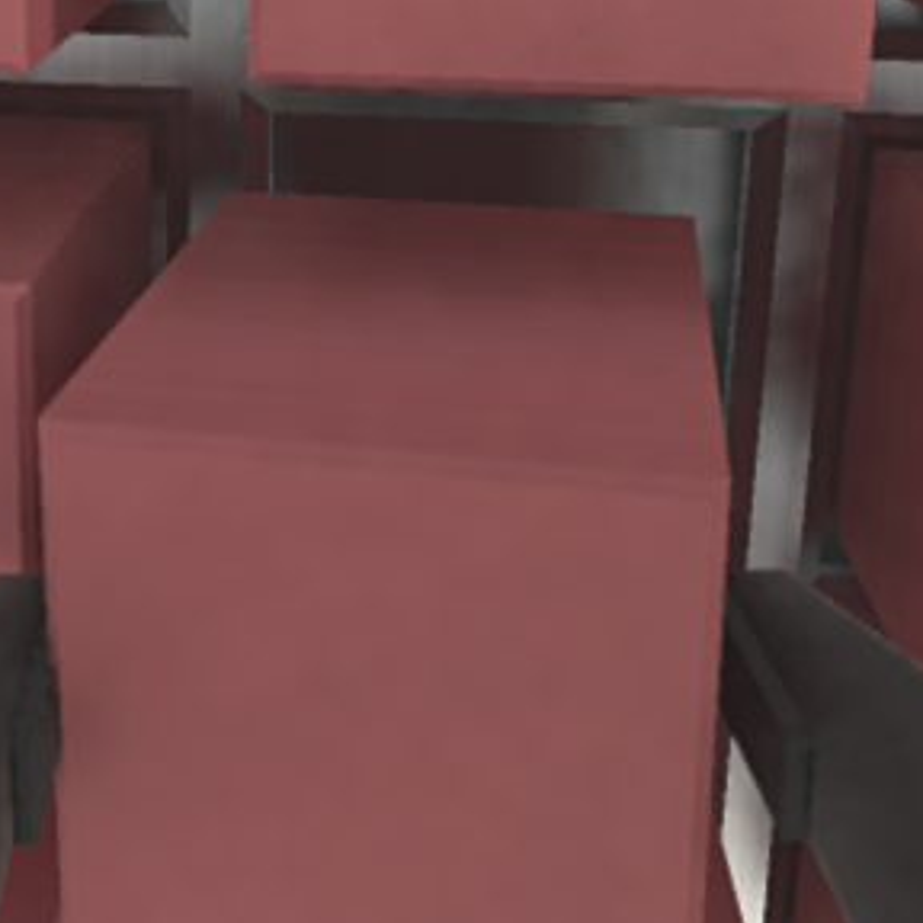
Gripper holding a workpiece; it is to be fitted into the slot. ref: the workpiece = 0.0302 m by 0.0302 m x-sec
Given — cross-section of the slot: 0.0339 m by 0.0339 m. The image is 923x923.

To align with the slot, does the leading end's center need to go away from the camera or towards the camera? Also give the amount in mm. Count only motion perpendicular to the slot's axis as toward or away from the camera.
towards, 0.8 mm

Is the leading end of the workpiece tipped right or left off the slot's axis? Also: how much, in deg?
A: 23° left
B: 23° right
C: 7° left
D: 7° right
D

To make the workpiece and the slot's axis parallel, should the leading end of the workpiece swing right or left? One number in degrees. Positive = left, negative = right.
7

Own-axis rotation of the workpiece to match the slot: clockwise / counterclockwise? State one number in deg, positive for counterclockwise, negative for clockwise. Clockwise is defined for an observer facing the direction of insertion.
-1

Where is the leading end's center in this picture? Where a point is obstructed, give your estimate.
[452, 412]

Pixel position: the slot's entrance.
[497, 353]

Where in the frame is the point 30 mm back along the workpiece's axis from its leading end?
[388, 665]

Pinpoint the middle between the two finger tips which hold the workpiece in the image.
[385, 607]

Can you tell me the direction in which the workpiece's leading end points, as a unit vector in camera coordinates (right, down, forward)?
[0.22, -0.23, 0.95]

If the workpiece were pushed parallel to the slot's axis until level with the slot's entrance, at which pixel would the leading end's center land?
[451, 366]

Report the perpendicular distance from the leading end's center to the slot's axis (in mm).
3.5 mm
